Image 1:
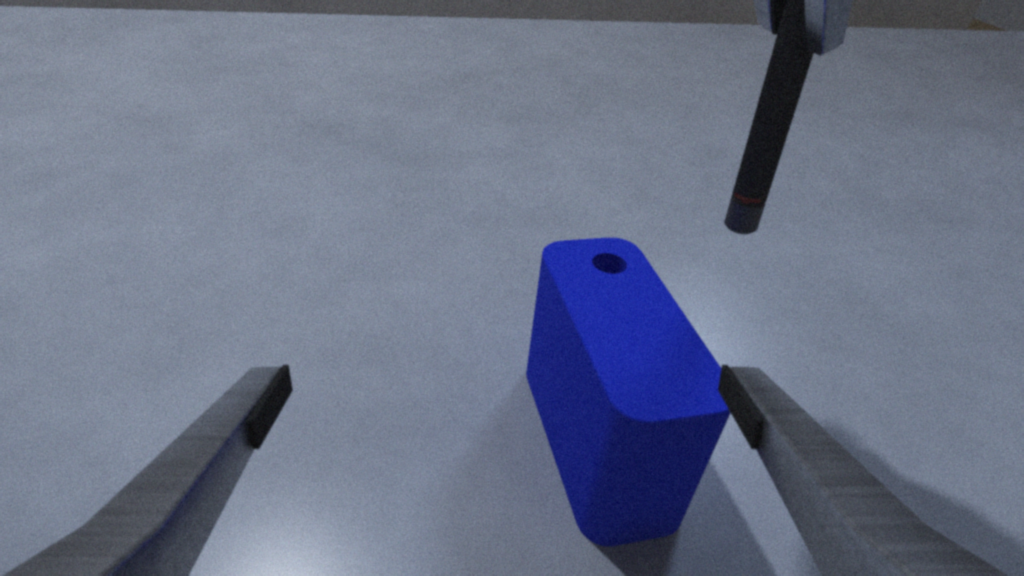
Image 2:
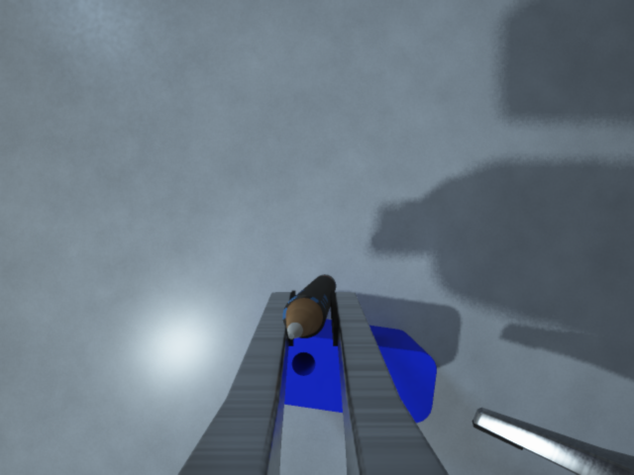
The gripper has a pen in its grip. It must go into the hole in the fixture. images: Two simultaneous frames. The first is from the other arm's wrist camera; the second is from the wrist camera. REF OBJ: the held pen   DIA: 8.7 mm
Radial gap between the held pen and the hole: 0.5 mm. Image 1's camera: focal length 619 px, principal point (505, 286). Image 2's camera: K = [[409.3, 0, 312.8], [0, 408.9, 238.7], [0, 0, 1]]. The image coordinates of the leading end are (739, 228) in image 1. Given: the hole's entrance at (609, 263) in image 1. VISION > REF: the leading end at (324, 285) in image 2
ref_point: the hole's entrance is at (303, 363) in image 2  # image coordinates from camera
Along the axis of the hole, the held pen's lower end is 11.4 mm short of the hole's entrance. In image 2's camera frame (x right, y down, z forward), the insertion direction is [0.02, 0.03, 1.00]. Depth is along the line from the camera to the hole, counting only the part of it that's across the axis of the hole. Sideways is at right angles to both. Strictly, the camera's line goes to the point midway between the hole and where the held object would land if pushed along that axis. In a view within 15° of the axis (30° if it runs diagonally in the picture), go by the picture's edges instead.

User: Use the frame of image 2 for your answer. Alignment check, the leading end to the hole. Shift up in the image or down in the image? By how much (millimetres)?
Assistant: down, 32.9 mm
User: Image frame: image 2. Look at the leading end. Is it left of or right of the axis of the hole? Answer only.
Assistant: right
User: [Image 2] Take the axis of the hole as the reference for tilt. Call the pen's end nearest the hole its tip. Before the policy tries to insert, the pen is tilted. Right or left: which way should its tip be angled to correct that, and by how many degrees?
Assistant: Left, 3.8 degrees
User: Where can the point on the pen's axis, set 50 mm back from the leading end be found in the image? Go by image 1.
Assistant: (798, 31)
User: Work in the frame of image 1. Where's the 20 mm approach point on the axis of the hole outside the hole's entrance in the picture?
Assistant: (623, 199)
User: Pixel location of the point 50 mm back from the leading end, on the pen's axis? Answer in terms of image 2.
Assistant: (314, 301)
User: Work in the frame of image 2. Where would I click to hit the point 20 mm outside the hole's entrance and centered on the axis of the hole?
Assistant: (301, 379)
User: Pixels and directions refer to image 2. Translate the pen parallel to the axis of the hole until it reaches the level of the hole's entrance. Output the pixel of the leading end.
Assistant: (324, 283)
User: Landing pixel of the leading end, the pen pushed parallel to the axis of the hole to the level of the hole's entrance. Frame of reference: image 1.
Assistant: (727, 262)
